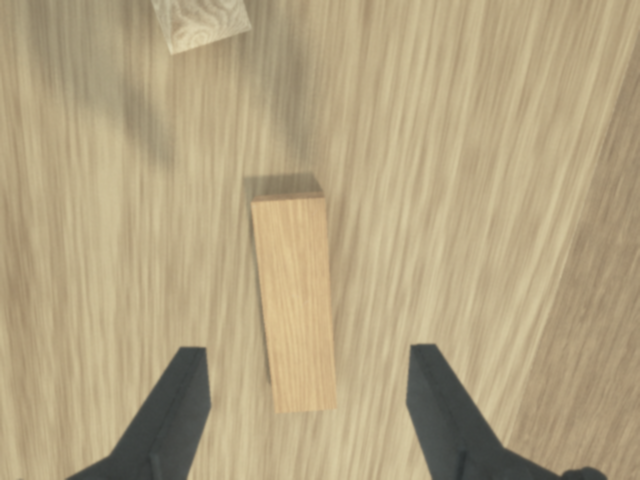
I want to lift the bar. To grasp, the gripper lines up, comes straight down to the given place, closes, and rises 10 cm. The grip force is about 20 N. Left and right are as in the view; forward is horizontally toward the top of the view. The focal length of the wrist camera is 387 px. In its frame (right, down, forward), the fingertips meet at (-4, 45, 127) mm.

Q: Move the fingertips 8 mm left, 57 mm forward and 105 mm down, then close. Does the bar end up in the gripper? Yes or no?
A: No

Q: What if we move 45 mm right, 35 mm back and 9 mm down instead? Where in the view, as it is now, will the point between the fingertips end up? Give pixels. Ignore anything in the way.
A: (428, 436)

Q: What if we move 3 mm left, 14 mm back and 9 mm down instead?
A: (300, 393)

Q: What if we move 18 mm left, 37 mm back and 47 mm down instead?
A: (272, 380)

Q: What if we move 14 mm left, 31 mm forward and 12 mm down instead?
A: (266, 273)

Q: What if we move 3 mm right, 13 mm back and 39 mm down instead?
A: (315, 345)

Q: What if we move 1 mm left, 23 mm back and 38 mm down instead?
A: (308, 366)

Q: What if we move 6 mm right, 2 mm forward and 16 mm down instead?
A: (326, 343)
